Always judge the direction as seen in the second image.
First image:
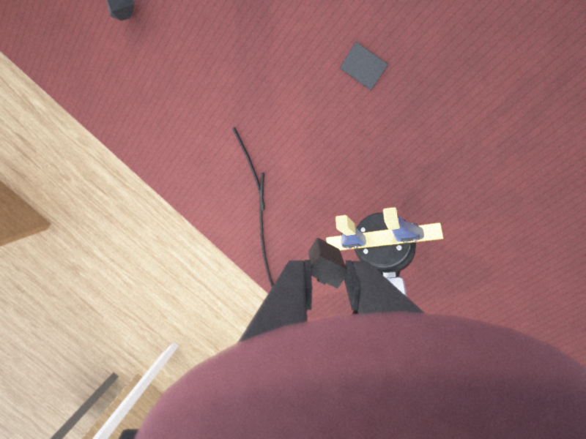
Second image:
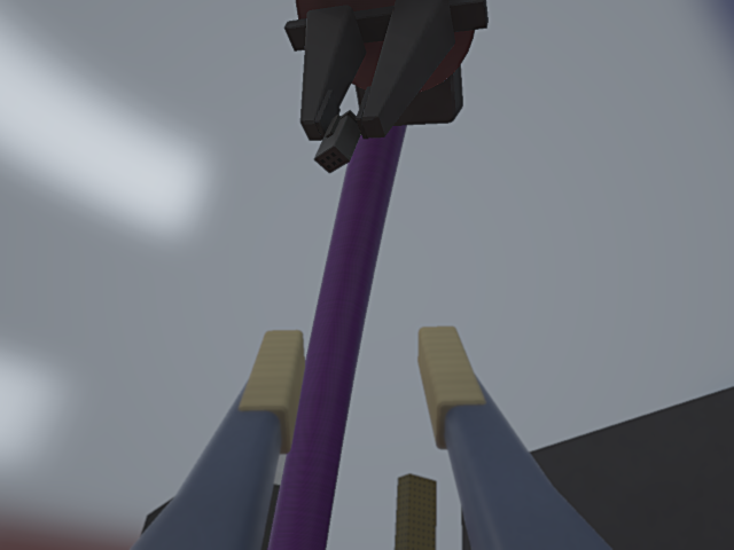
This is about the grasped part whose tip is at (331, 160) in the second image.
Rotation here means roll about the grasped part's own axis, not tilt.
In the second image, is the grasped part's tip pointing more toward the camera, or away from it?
toward

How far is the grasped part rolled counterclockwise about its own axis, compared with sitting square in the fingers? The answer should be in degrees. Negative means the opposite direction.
30

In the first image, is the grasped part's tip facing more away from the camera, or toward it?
away

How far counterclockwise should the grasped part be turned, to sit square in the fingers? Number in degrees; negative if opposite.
-30
